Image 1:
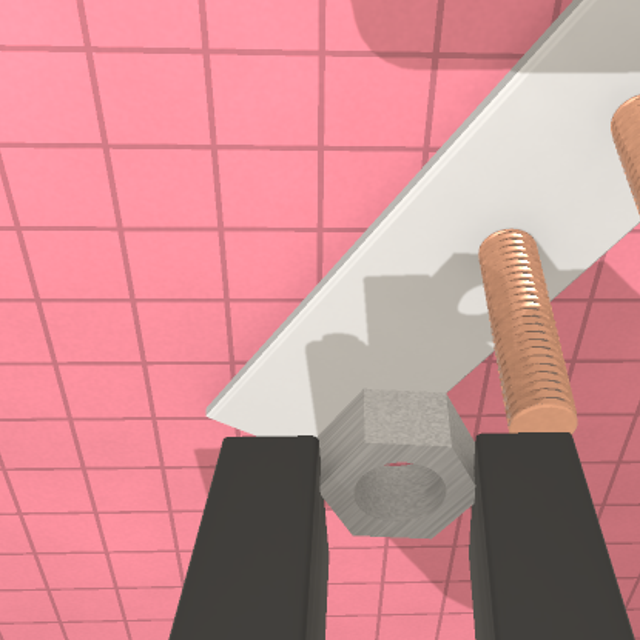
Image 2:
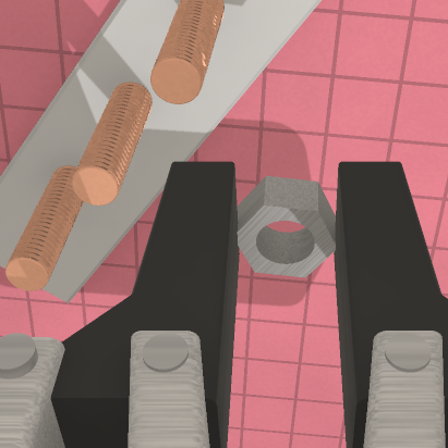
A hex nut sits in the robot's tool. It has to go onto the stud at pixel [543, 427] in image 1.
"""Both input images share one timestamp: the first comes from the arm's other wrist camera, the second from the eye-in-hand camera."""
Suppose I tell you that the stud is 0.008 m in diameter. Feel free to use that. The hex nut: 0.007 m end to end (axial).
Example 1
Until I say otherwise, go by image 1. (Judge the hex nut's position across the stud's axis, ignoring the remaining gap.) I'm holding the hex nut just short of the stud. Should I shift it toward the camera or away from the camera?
I should shift it away from the camera.
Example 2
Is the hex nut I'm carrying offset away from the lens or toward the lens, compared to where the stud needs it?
It's offset toward the lens.
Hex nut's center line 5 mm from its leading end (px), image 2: [285, 234]
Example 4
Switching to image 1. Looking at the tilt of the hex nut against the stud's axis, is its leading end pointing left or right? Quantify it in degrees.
Right, 1 degree
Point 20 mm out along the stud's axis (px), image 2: [150, 153]
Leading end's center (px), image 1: [397, 437]
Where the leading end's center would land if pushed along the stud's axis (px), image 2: [290, 168]
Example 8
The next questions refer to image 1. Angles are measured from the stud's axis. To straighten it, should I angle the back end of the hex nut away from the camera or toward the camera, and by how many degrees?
Away from the camera, 5 degrees
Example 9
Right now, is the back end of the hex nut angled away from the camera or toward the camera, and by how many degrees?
Toward the camera, 5 degrees
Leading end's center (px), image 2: [286, 211]
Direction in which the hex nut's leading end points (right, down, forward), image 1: [-0.03, -0.68, 0.73]
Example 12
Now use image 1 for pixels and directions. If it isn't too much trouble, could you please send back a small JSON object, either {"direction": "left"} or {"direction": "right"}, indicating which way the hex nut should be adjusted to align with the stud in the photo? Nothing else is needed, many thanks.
{"direction": "right"}
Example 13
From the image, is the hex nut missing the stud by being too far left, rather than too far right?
Yes
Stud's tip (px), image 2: [175, 82]
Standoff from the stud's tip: 11.7 mm
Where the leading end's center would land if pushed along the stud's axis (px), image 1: [389, 346]
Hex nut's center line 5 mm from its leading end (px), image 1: [399, 477]
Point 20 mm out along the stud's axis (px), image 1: [576, 585]
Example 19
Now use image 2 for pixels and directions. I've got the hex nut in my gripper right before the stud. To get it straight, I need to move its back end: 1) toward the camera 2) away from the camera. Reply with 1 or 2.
1
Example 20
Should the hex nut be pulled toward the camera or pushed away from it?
pulled
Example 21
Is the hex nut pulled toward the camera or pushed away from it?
pushed
